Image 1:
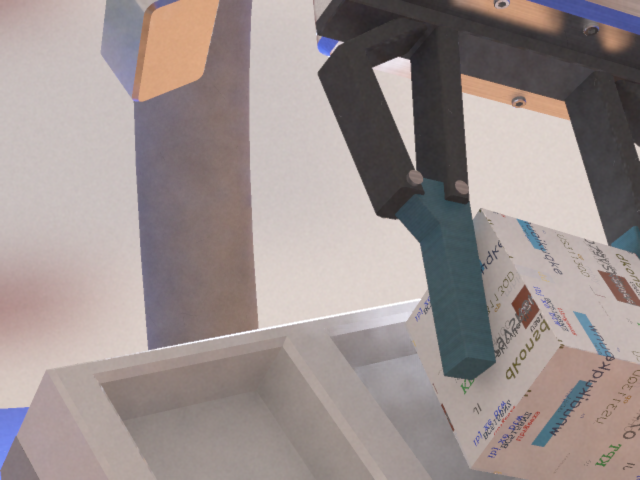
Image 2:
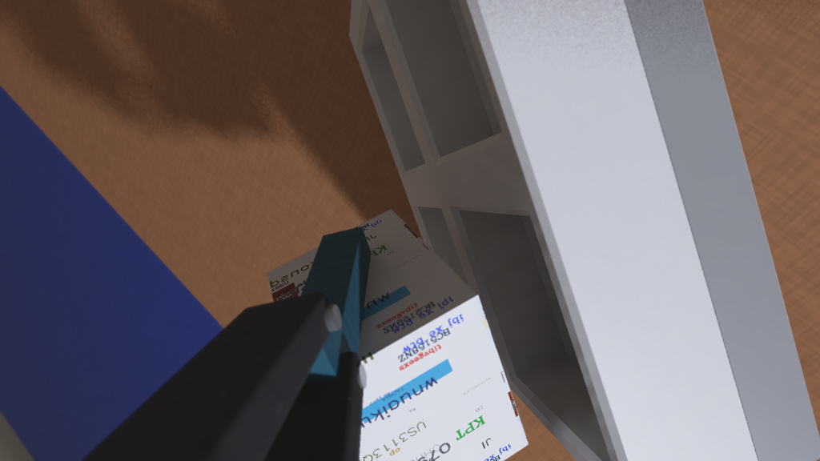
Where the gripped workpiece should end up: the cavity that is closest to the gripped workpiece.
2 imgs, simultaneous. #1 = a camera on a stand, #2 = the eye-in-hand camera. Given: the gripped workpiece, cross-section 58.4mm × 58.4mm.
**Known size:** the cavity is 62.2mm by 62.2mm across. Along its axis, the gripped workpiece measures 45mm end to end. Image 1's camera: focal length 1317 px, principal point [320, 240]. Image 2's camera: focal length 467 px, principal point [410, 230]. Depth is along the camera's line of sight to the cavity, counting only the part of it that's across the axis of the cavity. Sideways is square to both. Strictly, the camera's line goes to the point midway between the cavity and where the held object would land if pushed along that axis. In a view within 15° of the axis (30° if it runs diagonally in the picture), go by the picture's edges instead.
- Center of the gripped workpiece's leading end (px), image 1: [517, 410]
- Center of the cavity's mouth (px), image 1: [461, 392]
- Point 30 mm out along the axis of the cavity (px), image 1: [510, 326]
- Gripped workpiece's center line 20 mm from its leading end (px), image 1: [553, 360]
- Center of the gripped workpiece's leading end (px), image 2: [455, 318]
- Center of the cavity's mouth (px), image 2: [517, 320]
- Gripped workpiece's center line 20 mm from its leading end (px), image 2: [398, 350]
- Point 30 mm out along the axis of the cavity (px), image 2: [416, 362]
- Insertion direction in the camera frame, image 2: [0.93, -0.35, 0.12]
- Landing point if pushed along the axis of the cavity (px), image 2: [494, 302]
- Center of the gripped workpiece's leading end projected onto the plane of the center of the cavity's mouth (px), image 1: [494, 439]

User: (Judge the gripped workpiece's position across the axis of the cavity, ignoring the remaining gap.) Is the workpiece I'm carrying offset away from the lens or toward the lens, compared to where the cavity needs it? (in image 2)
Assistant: It's offset away from the lens.

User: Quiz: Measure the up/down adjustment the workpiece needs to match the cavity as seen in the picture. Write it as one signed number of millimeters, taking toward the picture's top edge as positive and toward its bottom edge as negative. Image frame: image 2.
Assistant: -7.4 mm

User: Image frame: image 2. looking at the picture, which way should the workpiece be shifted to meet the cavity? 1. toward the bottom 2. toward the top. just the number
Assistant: 1

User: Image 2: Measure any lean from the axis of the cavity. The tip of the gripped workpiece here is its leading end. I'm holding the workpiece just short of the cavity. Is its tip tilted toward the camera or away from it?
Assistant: Away from the camera.

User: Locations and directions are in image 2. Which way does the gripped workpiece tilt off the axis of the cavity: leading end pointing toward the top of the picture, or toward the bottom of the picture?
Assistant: Up

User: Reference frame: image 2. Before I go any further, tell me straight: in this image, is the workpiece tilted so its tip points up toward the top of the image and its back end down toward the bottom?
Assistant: Yes

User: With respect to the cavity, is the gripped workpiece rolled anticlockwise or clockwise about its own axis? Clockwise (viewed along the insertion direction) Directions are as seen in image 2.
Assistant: Clockwise

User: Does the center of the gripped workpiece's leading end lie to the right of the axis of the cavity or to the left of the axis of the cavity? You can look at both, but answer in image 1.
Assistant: Right

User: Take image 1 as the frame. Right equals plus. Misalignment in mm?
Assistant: 16.1 mm
